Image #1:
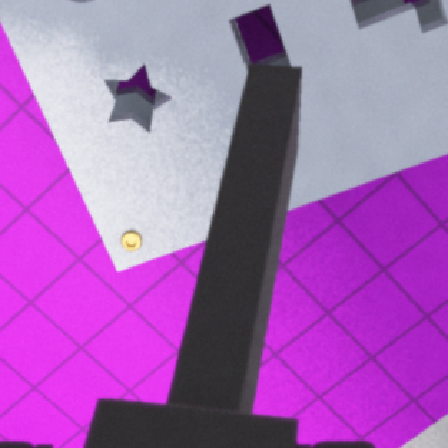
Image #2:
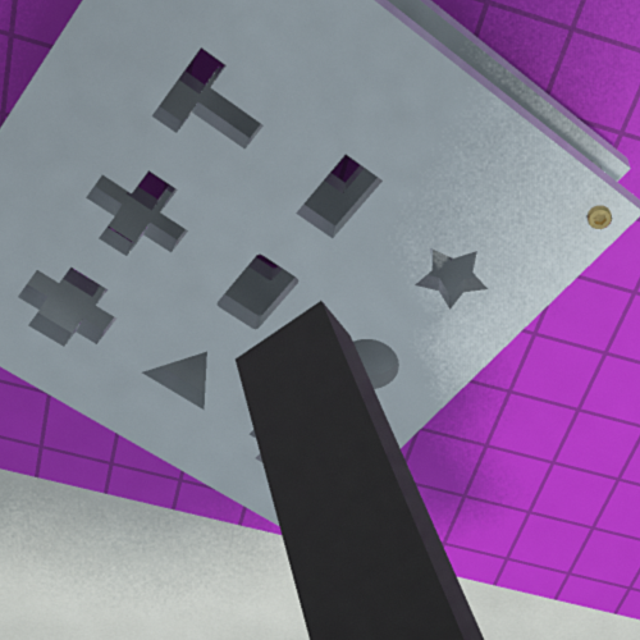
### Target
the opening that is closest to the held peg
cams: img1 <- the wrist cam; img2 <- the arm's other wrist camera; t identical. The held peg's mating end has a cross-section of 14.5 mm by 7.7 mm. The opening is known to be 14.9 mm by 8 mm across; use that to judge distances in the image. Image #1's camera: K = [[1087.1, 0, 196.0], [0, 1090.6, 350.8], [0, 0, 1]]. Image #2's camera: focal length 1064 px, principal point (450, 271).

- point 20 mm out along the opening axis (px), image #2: (325, 254)
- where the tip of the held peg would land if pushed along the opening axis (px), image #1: (261, 37)

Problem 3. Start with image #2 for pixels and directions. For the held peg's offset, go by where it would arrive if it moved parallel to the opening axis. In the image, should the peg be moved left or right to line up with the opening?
Right

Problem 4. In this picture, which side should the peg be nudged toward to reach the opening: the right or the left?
It should be nudged toward the right.

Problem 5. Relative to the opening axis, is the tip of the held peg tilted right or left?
left

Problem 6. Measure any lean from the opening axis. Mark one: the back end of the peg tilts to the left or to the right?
right
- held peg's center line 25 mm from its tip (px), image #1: (252, 213)
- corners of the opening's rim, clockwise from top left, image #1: (228, 20), (269, 3), (296, 79), (255, 95)
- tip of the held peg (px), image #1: (274, 108)

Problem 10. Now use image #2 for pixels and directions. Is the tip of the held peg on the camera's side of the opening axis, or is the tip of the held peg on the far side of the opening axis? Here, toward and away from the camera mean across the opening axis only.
far side

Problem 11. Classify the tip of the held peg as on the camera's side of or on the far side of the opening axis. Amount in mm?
1.9 mm to the far side
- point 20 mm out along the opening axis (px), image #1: (268, 80)
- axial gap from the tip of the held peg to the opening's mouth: 43.6 mm
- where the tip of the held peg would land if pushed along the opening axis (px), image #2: (328, 204)

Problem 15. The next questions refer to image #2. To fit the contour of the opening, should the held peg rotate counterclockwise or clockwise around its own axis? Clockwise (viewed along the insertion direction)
counterclockwise

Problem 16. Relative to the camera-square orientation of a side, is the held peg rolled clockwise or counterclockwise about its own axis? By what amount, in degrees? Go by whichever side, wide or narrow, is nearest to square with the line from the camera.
18° counterclockwise

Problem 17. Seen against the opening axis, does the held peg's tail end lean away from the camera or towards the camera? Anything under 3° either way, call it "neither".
towards
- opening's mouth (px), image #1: (262, 50)
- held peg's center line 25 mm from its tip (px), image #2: (333, 459)
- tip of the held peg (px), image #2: (293, 347)
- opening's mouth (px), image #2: (338, 197)
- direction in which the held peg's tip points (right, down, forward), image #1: [0.16, -0.71, 0.68]
